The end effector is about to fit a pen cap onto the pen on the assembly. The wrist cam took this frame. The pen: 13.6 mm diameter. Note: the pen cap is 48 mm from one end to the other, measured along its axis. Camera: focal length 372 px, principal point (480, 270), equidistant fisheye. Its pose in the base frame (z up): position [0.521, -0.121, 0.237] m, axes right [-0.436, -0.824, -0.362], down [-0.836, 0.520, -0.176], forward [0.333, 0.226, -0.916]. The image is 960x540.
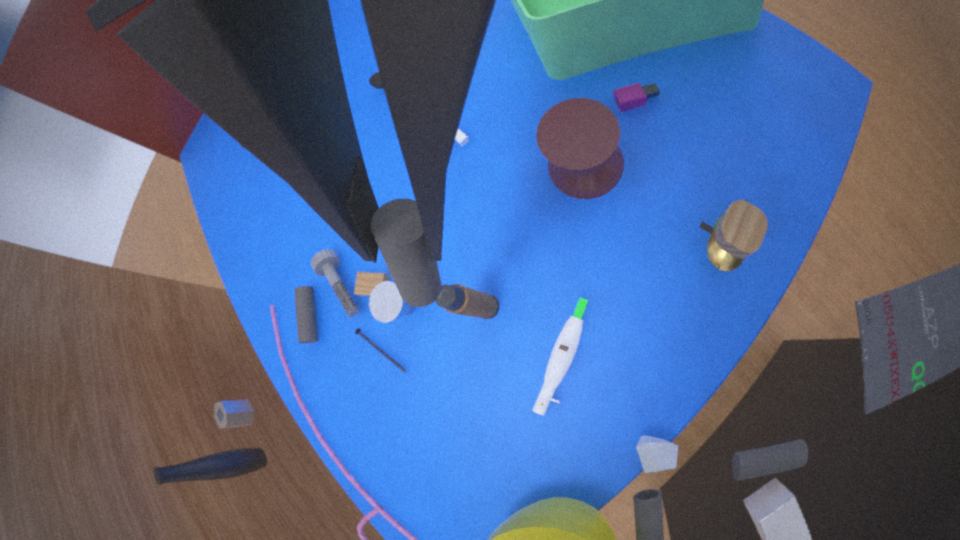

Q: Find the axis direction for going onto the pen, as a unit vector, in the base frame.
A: [0.00, 0.00, -1.00]
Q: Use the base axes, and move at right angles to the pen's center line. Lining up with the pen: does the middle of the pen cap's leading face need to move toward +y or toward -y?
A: +y
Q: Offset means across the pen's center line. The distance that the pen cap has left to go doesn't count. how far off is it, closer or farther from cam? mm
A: closer, 7.5 mm
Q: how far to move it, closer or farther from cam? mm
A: farther, 7.5 mm
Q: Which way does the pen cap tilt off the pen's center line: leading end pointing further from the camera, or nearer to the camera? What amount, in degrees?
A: Further, 16 deg
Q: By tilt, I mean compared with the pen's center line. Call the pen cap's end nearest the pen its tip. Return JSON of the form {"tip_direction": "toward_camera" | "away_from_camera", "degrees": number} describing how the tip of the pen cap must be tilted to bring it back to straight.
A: {"tip_direction": "toward_camera", "degrees": 16}
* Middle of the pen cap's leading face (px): (420, 287)
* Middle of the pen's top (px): (438, 294)
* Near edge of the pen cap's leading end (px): (439, 294)
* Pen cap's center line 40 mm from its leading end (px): (403, 235)
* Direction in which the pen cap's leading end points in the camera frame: [0.00, 0.46, 0.89]
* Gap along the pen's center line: 30.2 mm
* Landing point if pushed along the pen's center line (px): (451, 295)
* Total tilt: 27 deg
